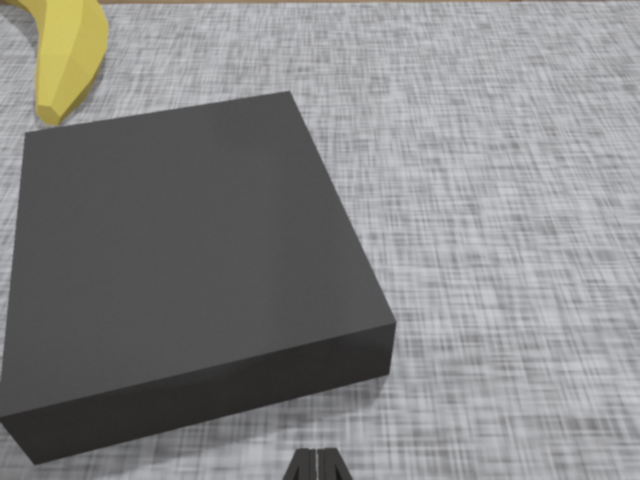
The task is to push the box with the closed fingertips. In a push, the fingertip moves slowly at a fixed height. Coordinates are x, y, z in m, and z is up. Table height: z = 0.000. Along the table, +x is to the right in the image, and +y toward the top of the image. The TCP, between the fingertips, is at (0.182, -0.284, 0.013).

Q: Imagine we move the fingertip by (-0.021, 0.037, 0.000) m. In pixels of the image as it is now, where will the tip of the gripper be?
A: (244, 333)

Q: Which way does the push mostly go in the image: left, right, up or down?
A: up

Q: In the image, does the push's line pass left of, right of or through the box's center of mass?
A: Through it

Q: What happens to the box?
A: It slides along with almost no turn.

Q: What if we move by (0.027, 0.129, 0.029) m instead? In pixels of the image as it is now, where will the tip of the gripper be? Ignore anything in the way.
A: (392, 70)
